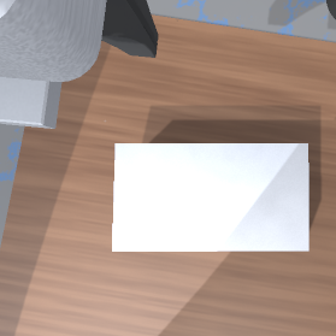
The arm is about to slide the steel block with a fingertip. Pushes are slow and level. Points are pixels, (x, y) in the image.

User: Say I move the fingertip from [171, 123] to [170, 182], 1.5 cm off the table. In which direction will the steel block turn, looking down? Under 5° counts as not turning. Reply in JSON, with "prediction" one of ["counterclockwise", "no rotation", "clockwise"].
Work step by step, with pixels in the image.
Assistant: In the image, it goes mostly down.
The center of mass is at [217, 196].
The push's line passes left of the center of mass.
Pushing down, left of the center of mass, turns it counterclockwise.
Answer: {"prediction": "counterclockwise"}
